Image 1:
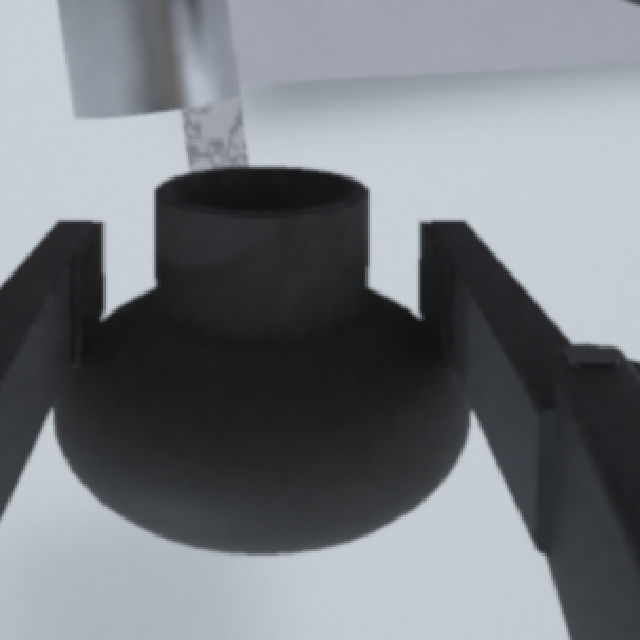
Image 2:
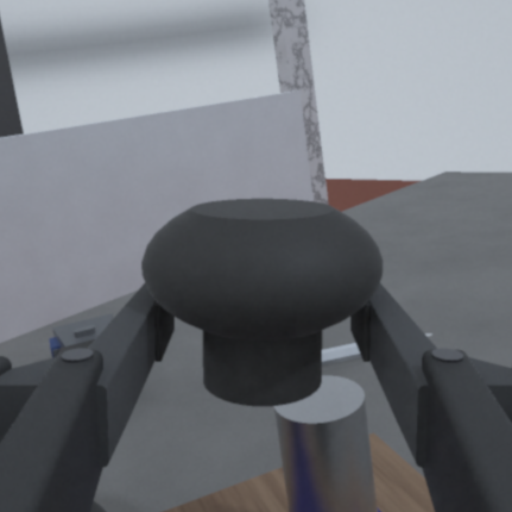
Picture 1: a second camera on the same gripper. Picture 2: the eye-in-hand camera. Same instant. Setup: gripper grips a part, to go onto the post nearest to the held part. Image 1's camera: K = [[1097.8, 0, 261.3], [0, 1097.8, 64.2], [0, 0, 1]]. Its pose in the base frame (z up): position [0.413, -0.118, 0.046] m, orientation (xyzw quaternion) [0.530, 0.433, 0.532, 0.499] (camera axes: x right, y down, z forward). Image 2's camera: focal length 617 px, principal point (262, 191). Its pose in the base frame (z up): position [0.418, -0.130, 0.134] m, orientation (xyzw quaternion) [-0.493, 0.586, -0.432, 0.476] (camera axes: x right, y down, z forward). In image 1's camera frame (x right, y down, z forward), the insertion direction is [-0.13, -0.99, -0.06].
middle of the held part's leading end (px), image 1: (261, 187)
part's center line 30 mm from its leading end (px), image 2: (262, 247)

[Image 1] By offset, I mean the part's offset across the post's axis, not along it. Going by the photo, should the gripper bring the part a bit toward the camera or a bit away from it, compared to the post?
A bit away from the camera, 9.9 mm.

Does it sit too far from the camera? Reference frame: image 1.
No.
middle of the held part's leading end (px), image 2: (262, 379)
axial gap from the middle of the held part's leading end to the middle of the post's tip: 10.9 mm

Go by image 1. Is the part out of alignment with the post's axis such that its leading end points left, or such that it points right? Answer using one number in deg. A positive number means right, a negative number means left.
7

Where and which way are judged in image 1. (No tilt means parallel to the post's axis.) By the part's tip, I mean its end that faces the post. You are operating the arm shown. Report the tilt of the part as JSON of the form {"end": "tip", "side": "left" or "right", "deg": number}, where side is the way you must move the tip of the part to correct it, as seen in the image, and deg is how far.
{"end": "tip", "side": "left", "deg": 7}

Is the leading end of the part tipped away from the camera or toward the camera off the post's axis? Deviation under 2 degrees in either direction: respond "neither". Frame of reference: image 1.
toward

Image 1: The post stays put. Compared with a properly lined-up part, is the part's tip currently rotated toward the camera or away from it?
The tip is rotated 4° toward the camera.
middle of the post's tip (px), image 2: (318, 397)
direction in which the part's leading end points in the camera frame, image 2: [0.00, 0.99, 0.12]
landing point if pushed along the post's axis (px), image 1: (249, 99)
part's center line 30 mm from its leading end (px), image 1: (261, 421)
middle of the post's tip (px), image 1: (158, 105)
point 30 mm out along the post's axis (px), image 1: (189, 329)
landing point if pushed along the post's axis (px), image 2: (268, 424)

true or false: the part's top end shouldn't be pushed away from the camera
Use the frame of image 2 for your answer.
true
